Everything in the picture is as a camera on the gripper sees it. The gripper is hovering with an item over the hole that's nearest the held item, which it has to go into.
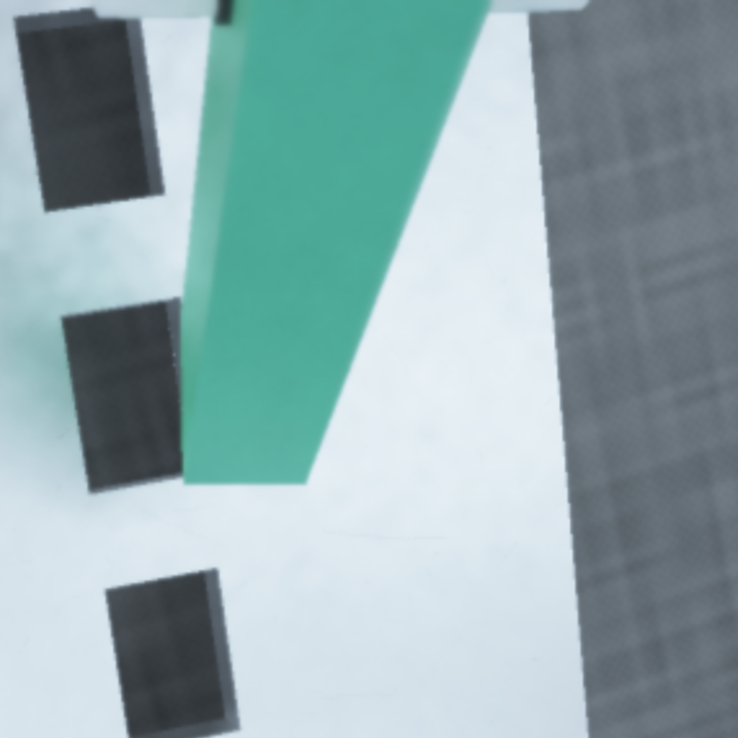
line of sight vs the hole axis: 13°
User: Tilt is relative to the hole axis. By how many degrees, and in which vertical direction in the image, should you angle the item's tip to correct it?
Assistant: 26° up
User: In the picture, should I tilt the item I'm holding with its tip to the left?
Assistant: Yes
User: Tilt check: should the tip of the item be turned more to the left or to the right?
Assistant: left
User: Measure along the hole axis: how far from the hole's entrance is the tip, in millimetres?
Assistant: Unclear when looking along the axis: about 17 to 35 mm. A look from the side would help.
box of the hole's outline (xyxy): [60, 296, 205, 495]
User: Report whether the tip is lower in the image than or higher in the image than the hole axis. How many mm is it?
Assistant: lower, 1 mm
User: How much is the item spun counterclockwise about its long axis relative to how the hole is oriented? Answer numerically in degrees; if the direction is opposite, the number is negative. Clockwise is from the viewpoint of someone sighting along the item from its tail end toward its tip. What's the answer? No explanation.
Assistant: -12
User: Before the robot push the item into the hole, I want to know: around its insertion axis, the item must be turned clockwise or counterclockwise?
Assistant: Counterclockwise
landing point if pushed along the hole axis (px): (175, 400)
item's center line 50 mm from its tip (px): (308, 95)
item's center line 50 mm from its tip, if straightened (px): (448, 391)
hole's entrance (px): (134, 396)
